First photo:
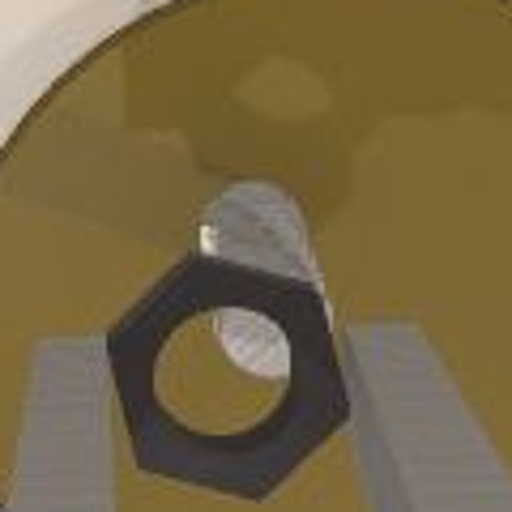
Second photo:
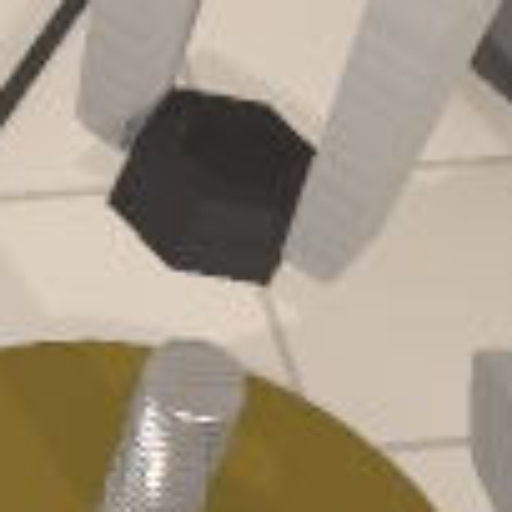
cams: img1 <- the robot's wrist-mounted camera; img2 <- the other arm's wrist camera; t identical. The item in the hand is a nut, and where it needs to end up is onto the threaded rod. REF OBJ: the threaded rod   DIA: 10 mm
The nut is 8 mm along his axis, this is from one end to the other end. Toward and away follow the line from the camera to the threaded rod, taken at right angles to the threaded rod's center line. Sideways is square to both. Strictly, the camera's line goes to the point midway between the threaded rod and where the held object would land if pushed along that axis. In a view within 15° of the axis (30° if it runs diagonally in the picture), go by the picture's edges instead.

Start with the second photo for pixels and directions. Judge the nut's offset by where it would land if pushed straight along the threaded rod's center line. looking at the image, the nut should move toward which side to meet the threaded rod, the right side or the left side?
the right side
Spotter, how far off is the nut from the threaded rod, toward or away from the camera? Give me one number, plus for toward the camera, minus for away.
-5.2 mm
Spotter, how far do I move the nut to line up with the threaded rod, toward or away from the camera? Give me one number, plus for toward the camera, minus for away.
+5.2 mm
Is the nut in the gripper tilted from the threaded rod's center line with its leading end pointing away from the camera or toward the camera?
toward
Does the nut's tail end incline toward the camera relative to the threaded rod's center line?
no
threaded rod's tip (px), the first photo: (275,327)
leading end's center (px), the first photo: (219,365)
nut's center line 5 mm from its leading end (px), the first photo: (224,374)
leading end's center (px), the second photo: (201,221)
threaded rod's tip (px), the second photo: (195,377)
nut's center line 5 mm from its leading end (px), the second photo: (222,179)
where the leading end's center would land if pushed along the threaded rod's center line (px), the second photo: (168,322)
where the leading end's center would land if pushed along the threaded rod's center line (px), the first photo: (207,292)
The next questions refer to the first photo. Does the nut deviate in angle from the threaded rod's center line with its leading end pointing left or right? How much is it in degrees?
left, 4 deg
